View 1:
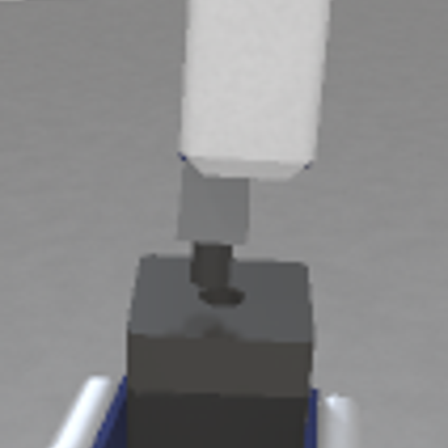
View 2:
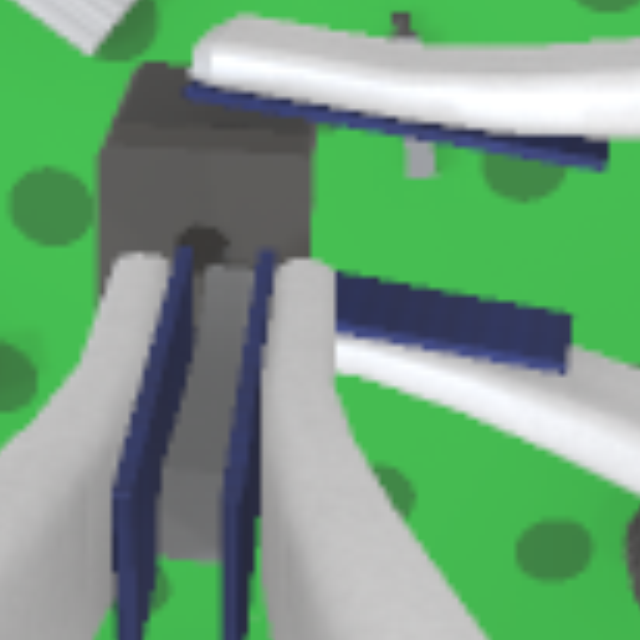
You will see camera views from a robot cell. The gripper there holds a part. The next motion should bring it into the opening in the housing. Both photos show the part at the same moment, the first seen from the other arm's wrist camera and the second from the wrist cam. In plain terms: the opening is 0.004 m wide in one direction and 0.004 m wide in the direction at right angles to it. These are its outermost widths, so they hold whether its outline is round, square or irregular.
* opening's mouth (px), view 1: (222, 295)
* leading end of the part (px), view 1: (210, 280)
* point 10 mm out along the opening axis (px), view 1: (228, 195)
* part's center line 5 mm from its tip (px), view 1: (213, 229)
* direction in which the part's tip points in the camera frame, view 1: [-0.11, 0.90, 0.43]
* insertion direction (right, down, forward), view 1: [-0.10, 0.89, 0.44]
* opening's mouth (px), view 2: (202, 250)
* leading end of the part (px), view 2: (238, 281)
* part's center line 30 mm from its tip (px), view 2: (205, 469)
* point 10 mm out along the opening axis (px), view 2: (191, 302)
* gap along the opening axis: 0.29 cm
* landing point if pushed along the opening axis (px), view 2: (240, 266)
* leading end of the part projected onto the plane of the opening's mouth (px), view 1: (208, 309)
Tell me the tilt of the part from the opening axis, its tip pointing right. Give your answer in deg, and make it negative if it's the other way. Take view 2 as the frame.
1
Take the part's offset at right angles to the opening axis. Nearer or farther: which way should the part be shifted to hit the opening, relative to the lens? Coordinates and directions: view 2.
Nearer
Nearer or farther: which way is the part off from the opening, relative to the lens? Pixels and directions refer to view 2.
Farther
